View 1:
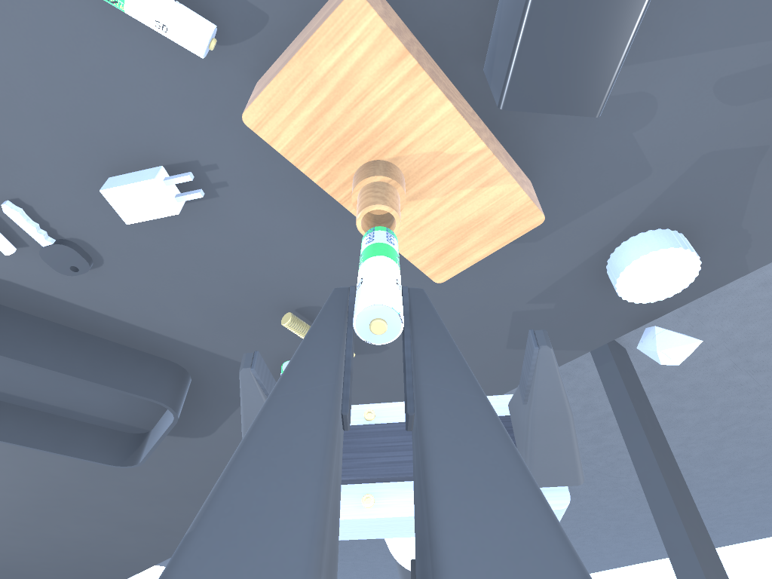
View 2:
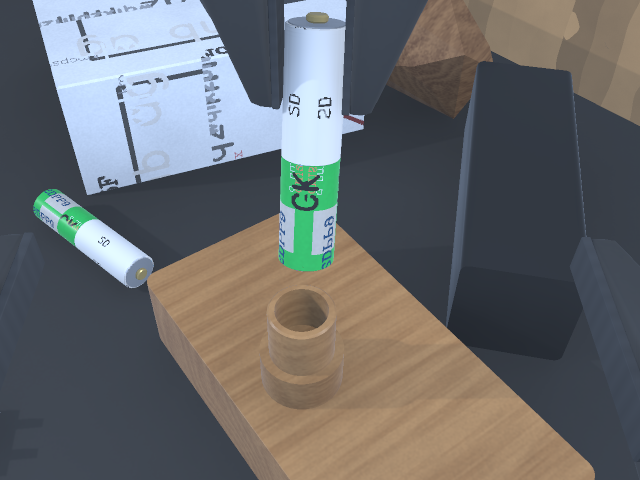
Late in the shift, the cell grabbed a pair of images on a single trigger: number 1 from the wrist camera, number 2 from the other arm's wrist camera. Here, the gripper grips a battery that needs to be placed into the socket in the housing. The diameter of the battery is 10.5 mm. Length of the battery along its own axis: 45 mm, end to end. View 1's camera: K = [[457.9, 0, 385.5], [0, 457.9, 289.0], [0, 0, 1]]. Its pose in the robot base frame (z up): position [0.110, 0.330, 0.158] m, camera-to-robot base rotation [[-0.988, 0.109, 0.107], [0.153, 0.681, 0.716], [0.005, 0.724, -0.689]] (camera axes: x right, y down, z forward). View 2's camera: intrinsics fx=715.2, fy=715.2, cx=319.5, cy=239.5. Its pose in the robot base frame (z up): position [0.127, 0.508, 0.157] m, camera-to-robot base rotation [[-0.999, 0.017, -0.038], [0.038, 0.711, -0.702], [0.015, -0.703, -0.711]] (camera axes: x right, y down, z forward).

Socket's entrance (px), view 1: (378, 223)
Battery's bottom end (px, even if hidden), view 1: (379, 242)
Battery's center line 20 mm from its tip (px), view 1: (379, 273)
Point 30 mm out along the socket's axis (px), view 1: (377, 294)
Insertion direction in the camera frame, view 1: [0.00, -0.72, 0.69]
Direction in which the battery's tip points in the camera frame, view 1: [0.00, -0.47, 0.88]
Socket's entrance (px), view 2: (301, 309)
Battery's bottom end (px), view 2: (306, 259)
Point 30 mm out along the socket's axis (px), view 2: (301, 198)
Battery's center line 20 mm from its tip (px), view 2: (310, 160)
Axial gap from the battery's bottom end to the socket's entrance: 12.1 mm
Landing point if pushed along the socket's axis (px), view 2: (305, 300)
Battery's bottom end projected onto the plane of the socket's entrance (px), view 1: (380, 217)

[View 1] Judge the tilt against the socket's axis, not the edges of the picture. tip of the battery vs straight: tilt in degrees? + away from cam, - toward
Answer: +18.3°

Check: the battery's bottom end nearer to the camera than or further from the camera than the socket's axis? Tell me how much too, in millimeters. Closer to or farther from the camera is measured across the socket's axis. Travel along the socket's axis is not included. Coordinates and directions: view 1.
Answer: 2.6 mm nearer

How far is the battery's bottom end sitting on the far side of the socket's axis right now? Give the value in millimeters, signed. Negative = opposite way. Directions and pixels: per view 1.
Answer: -2.6

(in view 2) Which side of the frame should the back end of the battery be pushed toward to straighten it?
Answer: Left
